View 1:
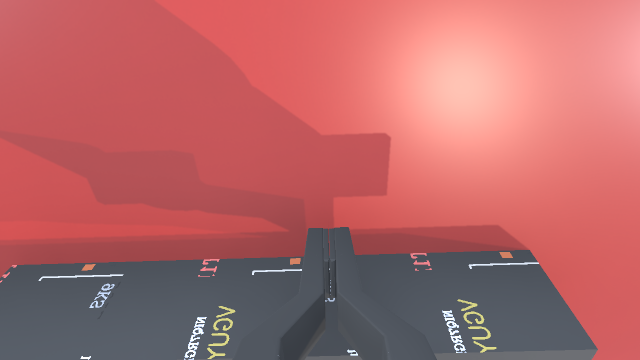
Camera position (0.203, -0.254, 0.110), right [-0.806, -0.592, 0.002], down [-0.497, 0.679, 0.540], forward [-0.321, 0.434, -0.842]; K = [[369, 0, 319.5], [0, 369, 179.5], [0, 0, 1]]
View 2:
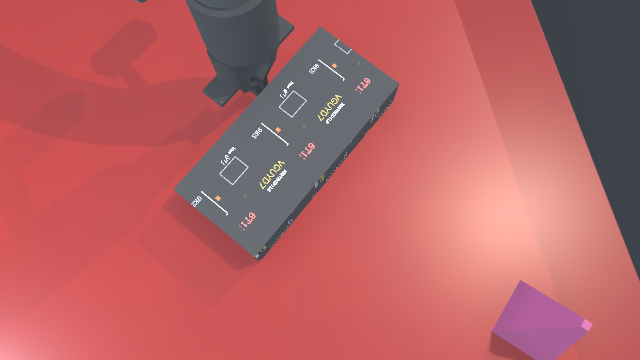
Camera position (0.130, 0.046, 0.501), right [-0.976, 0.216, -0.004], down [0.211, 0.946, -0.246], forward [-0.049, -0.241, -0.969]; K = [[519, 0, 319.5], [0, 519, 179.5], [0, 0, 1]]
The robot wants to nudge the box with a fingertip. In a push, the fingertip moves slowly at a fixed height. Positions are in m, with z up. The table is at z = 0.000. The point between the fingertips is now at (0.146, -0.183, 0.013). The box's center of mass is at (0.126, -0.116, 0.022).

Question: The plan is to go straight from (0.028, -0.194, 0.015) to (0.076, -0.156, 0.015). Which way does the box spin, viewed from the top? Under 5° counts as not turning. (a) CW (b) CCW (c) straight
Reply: c
